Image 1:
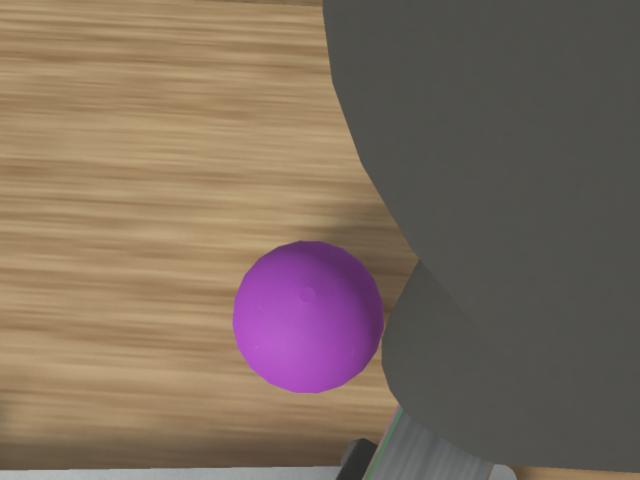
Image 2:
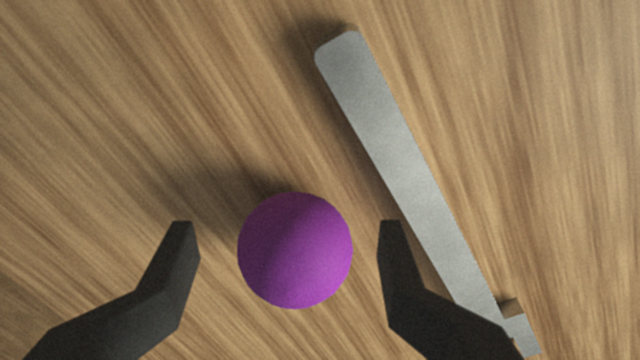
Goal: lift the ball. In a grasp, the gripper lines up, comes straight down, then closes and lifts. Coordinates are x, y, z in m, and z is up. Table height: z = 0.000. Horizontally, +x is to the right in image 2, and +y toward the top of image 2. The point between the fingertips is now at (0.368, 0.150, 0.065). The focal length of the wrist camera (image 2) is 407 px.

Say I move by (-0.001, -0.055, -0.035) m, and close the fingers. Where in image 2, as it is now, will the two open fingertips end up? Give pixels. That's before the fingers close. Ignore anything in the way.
(232, 275) and (358, 274)

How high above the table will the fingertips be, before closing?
0.030 m

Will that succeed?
Yes

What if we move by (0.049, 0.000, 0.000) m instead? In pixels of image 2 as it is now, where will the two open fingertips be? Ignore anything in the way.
(342, 240) and (522, 239)

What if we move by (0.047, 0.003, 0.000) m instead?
(337, 232) and (520, 231)

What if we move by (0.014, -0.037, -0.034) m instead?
(260, 250) and (393, 250)

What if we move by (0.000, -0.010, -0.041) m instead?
(223, 192) and (364, 191)

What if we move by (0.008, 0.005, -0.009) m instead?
(225, 213) and (400, 212)

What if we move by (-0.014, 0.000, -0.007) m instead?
(160, 227) and (334, 226)

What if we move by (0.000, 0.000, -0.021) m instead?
(210, 202) and (370, 201)
